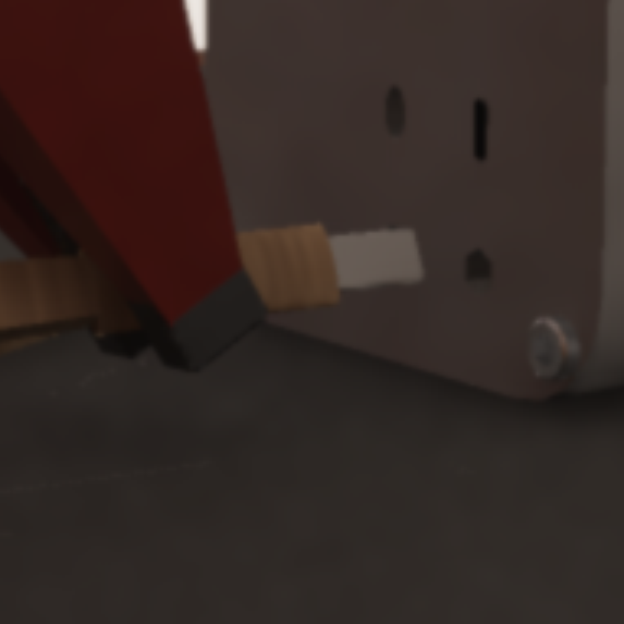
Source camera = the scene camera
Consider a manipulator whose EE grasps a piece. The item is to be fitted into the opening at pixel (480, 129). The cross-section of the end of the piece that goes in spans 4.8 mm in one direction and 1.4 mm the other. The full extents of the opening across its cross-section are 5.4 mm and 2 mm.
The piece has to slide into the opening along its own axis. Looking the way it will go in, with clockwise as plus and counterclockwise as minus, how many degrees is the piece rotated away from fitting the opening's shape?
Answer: -28.3°
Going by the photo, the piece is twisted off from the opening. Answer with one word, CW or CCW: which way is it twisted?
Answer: CCW
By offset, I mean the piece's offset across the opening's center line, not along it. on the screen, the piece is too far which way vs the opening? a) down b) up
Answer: a
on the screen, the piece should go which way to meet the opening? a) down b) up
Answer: b
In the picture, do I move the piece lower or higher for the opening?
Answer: Move it higher in the picture.
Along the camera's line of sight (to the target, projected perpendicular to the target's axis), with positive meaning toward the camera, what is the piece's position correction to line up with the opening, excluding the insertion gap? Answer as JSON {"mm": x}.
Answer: {"mm": 2.4}
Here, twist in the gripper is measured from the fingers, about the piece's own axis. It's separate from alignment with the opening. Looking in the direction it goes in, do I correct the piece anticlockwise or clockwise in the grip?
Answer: clockwise
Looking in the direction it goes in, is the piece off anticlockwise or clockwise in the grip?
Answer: anticlockwise
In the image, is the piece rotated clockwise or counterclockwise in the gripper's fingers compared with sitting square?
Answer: counterclockwise
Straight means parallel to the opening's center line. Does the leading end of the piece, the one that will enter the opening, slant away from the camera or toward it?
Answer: toward
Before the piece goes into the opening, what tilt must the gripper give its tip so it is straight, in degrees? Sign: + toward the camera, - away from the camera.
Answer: -8.7°
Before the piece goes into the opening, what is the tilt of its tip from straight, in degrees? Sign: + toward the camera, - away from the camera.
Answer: +8.7°
